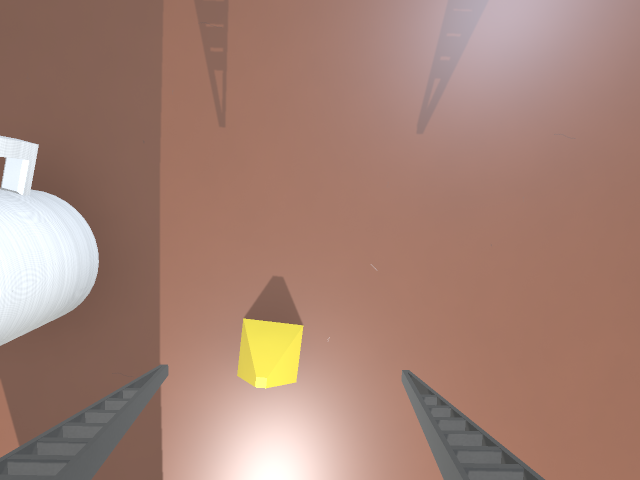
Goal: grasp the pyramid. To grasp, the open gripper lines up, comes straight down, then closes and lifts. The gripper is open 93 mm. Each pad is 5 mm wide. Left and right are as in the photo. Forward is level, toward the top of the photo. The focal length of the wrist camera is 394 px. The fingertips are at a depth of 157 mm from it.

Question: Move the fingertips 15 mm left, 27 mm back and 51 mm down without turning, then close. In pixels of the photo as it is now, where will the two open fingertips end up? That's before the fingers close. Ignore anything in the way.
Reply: [177, 376] and [352, 380]

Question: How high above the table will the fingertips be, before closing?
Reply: 38 mm

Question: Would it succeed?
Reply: Yes.

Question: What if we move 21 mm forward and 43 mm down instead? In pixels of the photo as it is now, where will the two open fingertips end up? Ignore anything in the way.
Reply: [198, 290] and [383, 295]

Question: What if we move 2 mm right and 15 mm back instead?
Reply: [175, 405] and [406, 410]
